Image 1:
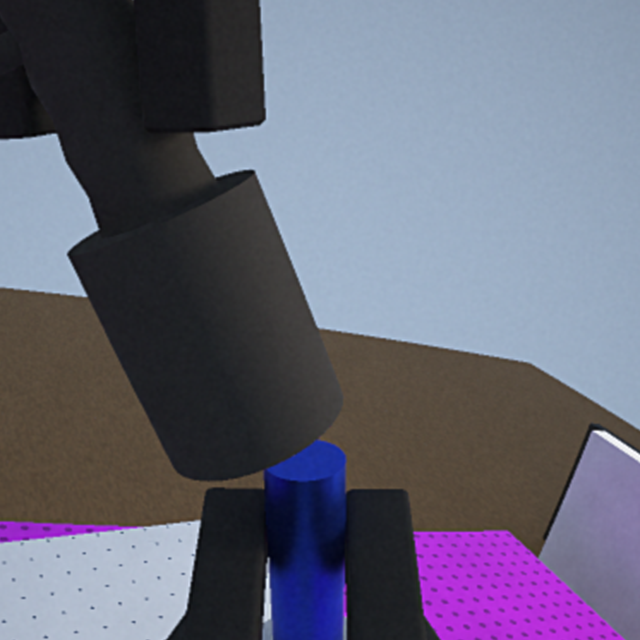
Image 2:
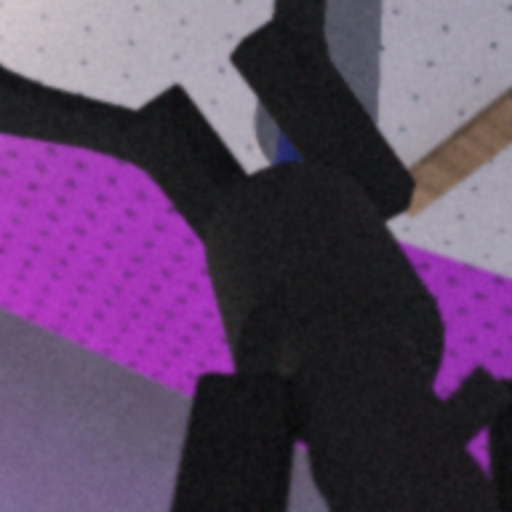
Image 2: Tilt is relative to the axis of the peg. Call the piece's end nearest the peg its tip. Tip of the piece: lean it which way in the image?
Right
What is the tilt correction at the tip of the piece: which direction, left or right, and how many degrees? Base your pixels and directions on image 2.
Right, 13.3°
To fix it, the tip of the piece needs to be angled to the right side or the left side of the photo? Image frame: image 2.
It needs to be angled to the right side.
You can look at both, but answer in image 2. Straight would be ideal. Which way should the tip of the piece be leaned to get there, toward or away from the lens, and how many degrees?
Toward the lens, 13.2°
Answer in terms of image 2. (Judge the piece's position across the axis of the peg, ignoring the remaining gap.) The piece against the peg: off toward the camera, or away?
toward the camera
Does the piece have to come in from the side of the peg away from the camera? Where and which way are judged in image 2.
No
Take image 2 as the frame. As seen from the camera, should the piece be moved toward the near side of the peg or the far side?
far
